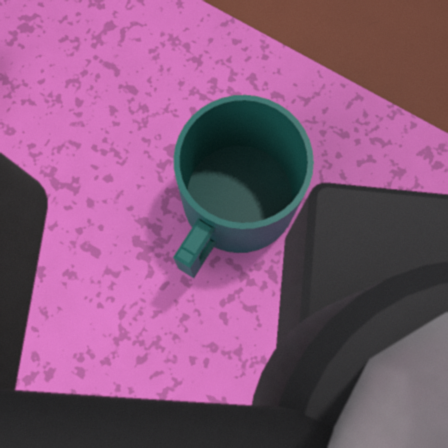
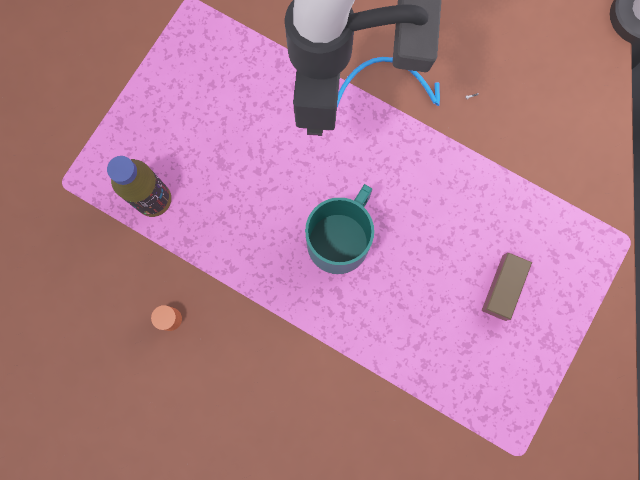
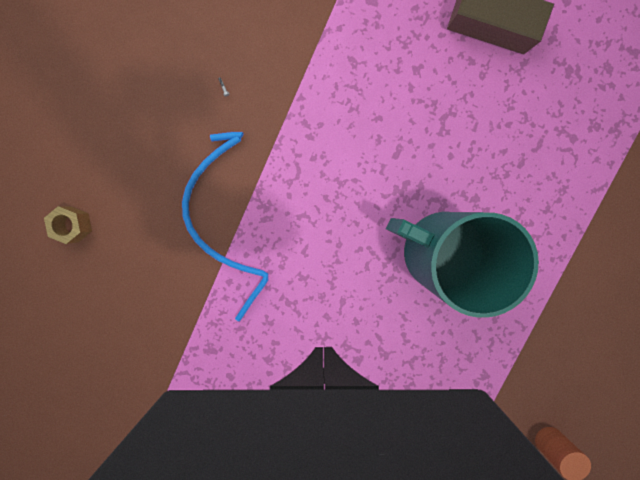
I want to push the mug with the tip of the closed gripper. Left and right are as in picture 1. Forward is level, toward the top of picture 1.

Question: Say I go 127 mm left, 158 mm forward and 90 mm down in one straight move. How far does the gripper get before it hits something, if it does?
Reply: All the way
